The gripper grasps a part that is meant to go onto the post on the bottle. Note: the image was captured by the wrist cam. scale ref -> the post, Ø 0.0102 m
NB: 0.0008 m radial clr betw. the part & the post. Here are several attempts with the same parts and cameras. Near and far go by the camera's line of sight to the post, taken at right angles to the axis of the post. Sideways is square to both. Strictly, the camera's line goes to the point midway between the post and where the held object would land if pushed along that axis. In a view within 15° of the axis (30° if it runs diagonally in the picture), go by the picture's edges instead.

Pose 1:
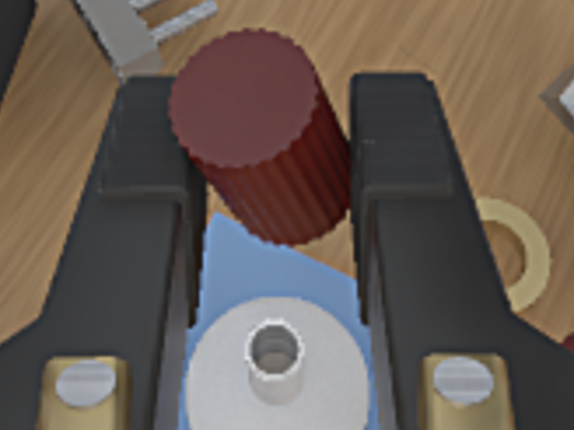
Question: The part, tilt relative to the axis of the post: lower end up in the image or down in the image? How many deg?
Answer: Down, 1°

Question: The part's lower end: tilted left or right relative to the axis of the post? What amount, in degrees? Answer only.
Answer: Right, 13°

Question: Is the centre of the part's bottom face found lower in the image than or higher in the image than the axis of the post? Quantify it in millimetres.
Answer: Higher, 1.7 mm

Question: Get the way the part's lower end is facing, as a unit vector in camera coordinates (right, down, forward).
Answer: [0.25, 0.57, 0.78]

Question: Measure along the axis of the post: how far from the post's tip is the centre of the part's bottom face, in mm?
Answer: Unclear when looking along the axis: roughly 62 to 83 mm. A side view would settle it.

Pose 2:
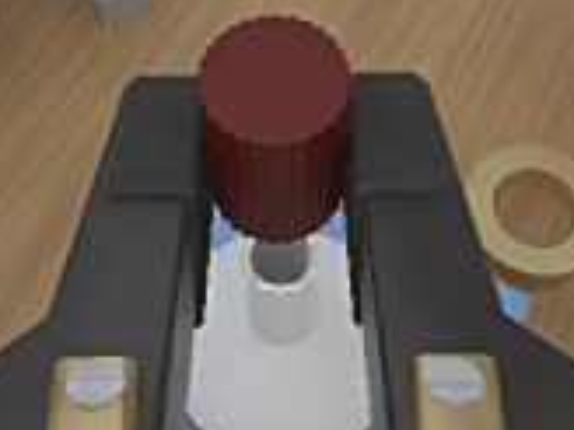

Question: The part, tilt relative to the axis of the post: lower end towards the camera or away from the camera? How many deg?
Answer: 0°

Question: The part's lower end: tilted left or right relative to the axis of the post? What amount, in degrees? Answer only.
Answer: 0°

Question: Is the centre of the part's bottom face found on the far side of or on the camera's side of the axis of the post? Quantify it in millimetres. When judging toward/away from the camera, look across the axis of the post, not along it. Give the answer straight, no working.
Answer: 0.0 mm

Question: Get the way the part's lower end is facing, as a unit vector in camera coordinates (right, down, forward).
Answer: [0.03, 0.64, 0.77]

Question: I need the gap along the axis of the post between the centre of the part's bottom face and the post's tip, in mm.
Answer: 21.4 mm

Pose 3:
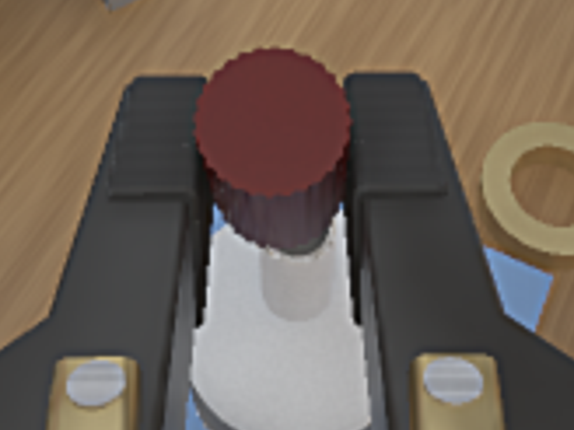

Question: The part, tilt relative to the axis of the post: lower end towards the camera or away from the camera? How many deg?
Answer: Away, 11°

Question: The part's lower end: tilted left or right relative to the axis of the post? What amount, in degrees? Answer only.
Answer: Right, 1°

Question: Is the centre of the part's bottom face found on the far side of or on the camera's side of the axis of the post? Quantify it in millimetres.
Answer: Far side, 0.3 mm

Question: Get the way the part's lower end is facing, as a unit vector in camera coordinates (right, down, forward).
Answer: [0.04, 0.48, 0.88]

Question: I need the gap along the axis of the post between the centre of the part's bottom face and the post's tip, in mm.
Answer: 11.2 mm

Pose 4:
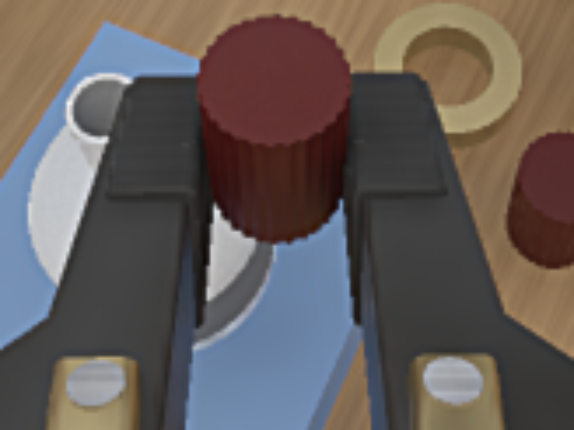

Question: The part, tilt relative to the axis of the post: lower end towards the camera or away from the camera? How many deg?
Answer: Towards, 3°

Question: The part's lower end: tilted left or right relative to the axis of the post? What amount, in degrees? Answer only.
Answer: Left, 5°

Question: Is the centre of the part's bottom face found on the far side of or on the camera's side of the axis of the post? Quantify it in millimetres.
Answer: Camera's side, 18.7 mm

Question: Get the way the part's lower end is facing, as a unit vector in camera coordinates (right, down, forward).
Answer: [0.03, 0.64, 0.77]

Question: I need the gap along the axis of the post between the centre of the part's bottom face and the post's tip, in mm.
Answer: 1.8 mm

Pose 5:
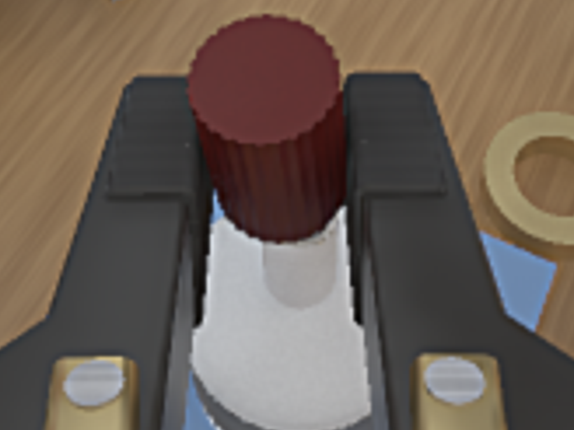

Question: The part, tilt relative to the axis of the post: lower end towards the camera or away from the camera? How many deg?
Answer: 0°

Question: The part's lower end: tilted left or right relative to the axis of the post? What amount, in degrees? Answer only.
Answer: Right, 4°

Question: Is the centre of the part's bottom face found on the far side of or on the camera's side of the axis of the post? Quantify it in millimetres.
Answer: Camera's side, 1.2 mm

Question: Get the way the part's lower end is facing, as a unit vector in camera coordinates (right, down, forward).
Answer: [0.10, 0.64, 0.76]

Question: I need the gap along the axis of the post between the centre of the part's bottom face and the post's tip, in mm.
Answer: 10.1 mm

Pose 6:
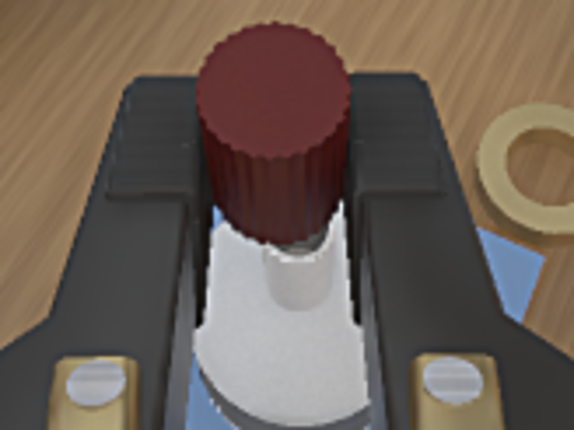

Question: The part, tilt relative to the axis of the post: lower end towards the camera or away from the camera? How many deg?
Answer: 0°

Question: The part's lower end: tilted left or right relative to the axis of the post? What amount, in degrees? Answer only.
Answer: 0°

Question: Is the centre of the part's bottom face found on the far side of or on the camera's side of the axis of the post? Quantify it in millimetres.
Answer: Camera's side, 2.1 mm

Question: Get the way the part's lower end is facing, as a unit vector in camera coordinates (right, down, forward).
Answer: [0.03, 0.61, 0.80]

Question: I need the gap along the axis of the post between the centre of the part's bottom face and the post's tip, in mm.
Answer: 19.3 mm

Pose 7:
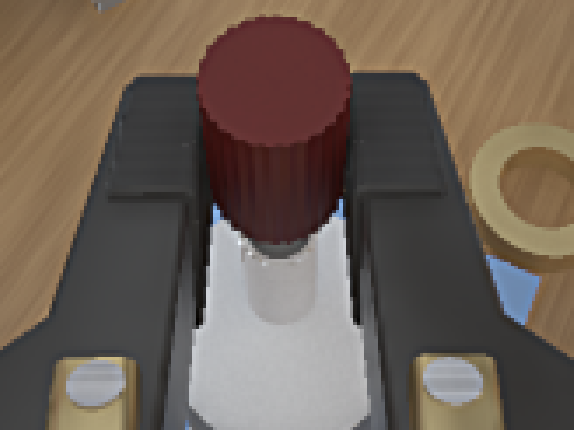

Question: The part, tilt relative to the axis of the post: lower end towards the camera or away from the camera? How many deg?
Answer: 0°

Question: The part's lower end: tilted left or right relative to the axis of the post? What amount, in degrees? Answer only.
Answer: 0°

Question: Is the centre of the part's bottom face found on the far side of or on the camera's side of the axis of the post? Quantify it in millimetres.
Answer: Far side, 0.4 mm

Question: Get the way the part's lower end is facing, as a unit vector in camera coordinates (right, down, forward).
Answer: [0.03, 0.64, 0.77]

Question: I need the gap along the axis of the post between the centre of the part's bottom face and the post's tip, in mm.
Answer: 11.9 mm
